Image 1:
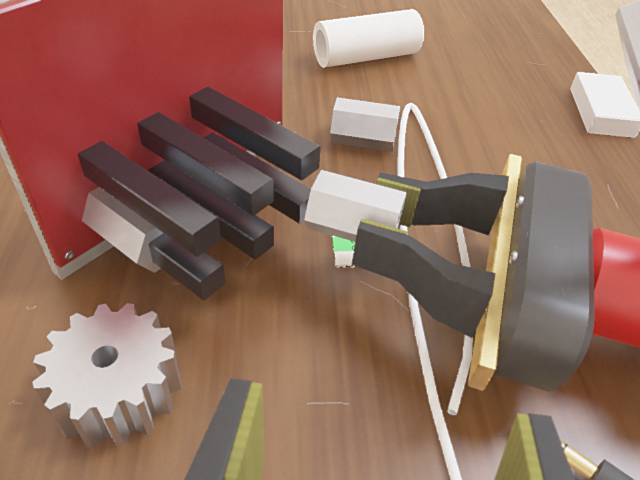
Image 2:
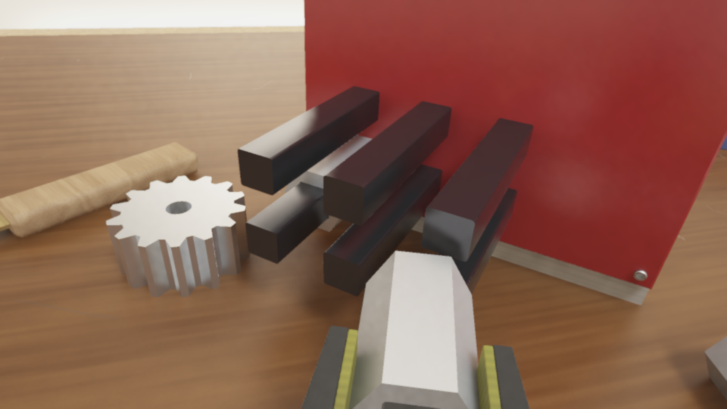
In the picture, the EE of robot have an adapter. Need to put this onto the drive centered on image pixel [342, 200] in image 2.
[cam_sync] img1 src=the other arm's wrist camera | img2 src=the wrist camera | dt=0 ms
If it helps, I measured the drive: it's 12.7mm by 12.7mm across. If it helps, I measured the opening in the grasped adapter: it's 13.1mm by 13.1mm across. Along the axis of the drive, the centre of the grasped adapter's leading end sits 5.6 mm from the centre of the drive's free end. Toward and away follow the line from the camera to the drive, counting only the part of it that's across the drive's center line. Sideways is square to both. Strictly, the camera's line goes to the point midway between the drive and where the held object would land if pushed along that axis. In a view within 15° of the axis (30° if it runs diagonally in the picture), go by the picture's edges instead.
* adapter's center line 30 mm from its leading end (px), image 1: (378, 217)
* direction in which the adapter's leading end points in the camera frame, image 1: [-0.95, -0.27, 0.16]
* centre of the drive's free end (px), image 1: (262, 197)
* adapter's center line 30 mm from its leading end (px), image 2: (414, 386)
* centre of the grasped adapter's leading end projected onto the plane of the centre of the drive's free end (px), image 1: (304, 194)
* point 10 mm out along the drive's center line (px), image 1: (281, 208)
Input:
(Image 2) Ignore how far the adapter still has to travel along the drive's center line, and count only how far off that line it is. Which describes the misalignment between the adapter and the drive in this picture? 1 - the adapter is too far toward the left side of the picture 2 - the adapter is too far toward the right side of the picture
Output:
2
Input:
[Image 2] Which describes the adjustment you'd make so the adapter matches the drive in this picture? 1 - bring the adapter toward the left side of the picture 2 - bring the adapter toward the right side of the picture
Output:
1
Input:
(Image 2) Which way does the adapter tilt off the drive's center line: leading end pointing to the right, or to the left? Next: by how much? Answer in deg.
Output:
left, 19.5°
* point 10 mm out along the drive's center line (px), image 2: (323, 218)
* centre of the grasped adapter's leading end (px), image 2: (418, 288)
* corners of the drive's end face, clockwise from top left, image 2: (323, 174), (364, 187), (362, 226), (323, 213)
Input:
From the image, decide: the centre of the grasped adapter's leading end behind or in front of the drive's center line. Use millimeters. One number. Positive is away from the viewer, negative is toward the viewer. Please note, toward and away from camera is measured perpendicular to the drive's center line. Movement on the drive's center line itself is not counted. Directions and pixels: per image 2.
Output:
0.8
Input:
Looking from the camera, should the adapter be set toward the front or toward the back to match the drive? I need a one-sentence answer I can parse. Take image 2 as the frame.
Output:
It should be set toward the front.
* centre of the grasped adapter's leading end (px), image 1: (313, 199)
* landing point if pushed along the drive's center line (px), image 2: (426, 276)
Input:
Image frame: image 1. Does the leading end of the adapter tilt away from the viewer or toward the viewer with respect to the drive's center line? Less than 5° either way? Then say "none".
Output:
toward
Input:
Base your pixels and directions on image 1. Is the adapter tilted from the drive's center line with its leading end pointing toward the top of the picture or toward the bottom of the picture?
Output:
down
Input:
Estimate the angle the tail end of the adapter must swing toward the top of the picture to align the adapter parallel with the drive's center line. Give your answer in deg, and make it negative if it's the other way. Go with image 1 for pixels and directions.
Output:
-15.0
